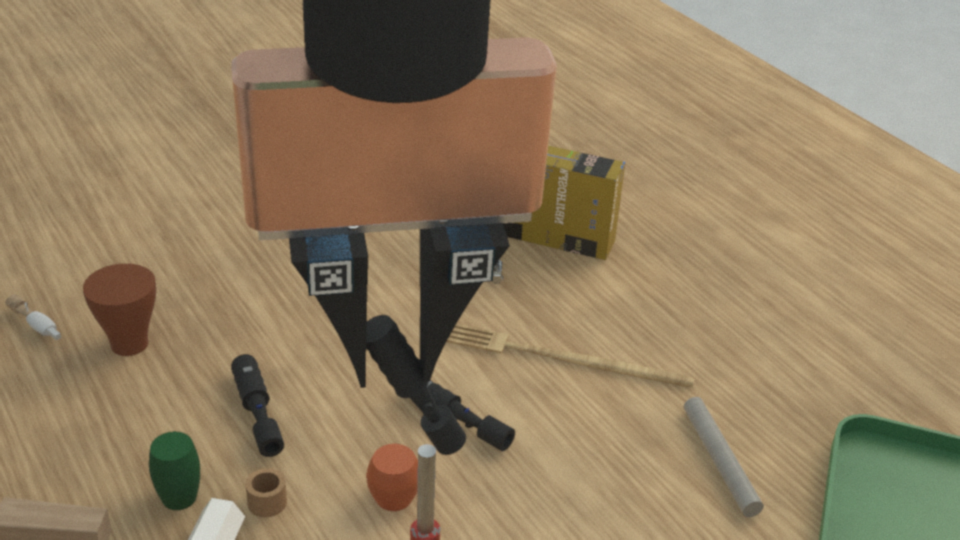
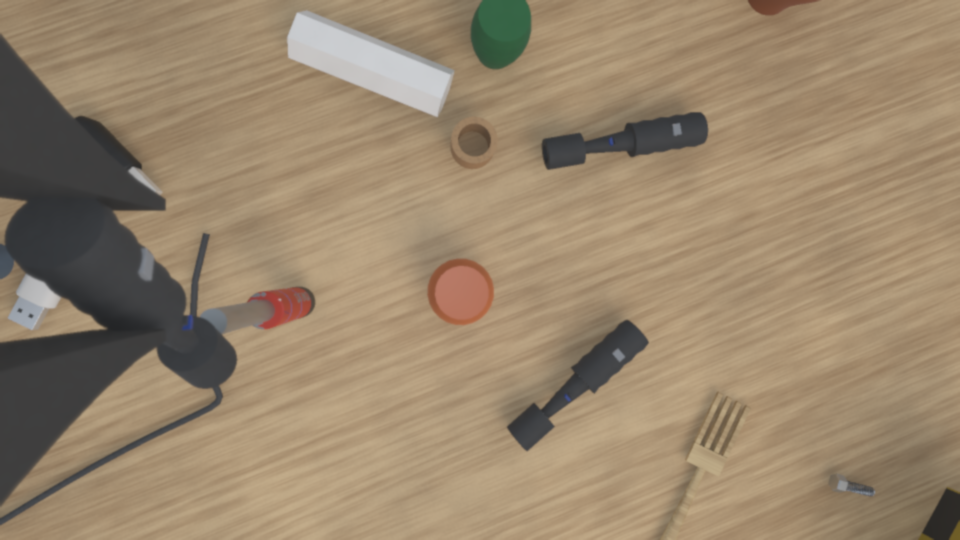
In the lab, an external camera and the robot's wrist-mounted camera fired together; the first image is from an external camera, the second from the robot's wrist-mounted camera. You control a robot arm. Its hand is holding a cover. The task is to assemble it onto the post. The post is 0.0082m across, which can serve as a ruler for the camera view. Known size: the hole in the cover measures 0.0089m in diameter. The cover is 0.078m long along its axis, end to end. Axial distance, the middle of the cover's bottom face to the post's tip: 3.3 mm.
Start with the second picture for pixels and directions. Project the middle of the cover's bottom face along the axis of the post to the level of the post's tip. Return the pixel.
(214, 361)
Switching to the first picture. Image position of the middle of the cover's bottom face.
(451, 442)
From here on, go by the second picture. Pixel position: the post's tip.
(212, 322)
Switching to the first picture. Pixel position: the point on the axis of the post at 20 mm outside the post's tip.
(427, 418)
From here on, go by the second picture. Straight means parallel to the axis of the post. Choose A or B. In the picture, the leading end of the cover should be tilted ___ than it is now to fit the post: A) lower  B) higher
B
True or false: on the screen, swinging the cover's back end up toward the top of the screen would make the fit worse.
True
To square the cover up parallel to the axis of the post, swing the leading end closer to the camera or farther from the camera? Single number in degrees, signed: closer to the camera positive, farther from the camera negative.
+8.9
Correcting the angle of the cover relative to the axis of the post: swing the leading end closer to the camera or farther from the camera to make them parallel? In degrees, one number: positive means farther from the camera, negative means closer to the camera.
-8.9
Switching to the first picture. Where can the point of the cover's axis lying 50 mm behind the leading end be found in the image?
(404, 371)
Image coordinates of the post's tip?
(426, 450)
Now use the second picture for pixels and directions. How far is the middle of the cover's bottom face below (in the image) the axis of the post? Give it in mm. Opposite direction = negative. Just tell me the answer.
+11.0
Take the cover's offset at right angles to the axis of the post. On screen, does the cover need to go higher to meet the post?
Yes
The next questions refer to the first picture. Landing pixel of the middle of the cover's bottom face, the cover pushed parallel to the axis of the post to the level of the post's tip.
(451, 447)
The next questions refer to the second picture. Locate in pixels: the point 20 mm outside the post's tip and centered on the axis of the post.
(183, 329)
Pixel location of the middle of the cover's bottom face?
(210, 363)
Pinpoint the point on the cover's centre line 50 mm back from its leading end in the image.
(130, 293)
